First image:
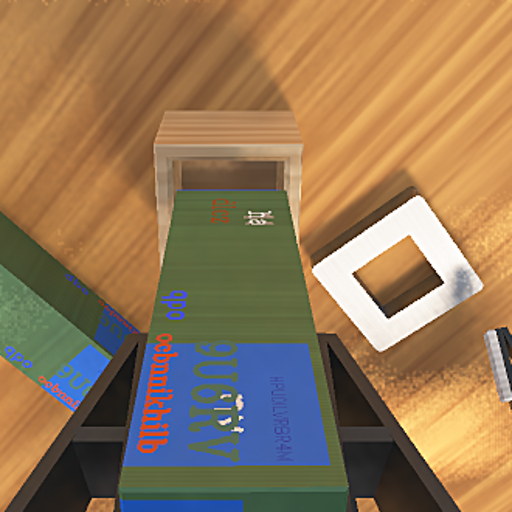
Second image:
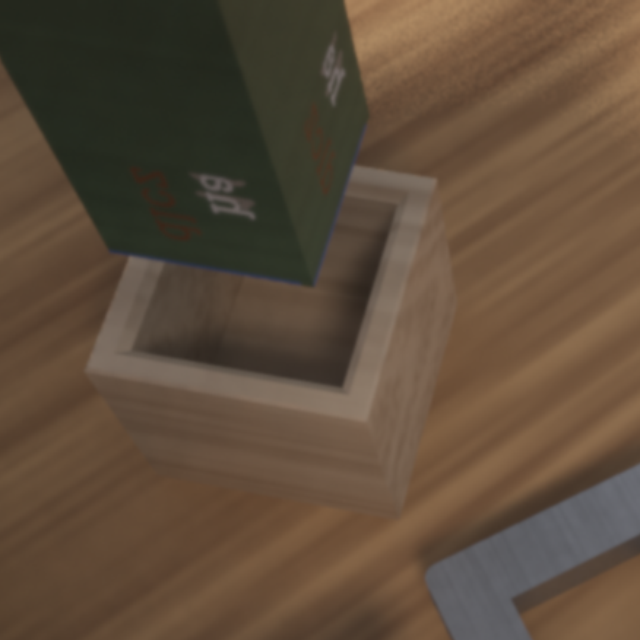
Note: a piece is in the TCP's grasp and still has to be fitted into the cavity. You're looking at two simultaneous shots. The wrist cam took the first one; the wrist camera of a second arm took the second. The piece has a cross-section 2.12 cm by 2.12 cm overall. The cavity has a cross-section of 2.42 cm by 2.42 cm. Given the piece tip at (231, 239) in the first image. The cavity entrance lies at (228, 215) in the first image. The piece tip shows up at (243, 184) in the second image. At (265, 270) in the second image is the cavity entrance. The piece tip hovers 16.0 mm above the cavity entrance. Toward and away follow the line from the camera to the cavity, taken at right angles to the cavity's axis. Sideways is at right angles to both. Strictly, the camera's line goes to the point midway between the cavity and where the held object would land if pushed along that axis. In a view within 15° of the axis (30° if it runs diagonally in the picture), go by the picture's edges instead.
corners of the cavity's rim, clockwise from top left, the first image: (171, 162), (285, 162), (281, 264), (176, 264)
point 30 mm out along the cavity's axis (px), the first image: (227, 274)
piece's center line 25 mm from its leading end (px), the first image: (231, 297)
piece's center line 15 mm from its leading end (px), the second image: (210, 94)
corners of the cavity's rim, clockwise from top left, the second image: (196, 165), (396, 198), (341, 383), (127, 345)
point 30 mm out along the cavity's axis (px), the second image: (201, 108)
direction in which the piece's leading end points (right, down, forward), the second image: [0.01, 0.46, 0.89]
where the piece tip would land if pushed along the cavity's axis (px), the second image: (274, 263)
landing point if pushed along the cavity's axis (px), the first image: (231, 211)

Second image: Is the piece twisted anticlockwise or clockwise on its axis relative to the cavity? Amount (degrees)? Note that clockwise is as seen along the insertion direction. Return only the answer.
0 degrees

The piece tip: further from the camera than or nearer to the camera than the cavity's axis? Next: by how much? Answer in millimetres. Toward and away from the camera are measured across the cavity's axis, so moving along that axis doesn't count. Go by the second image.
0 mm

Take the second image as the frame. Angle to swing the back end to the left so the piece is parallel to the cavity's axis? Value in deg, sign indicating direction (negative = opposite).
0
